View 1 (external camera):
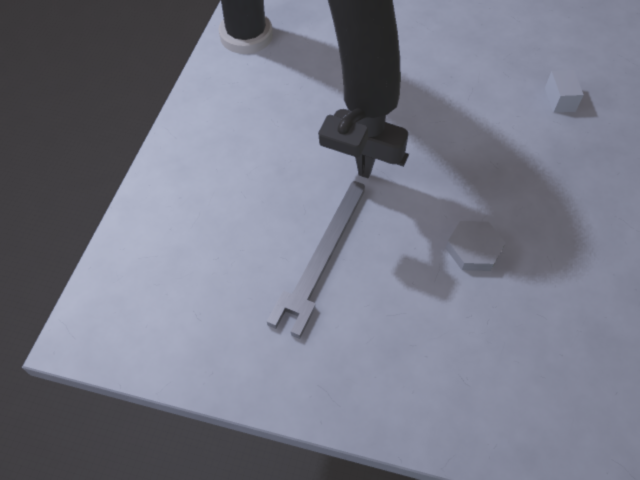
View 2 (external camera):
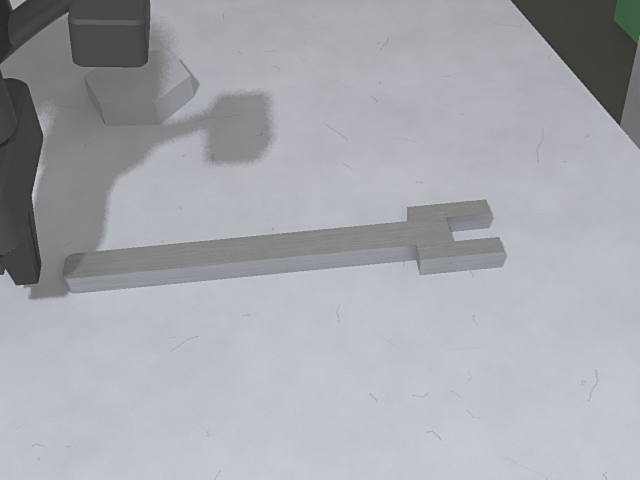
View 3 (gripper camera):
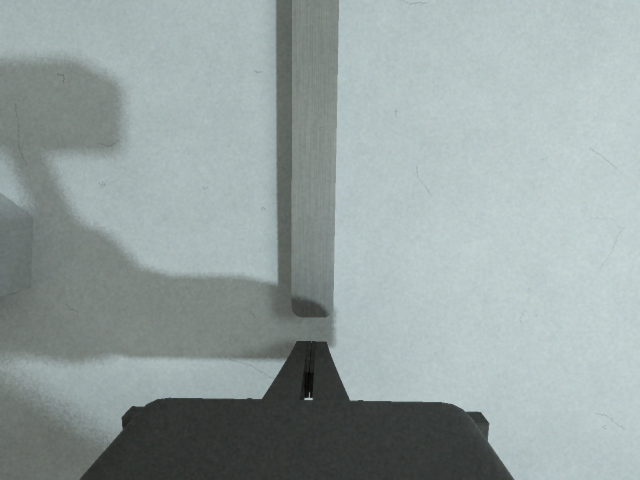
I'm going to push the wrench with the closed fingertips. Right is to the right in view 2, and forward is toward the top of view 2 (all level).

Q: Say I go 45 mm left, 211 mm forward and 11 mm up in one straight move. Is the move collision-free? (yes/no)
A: yes
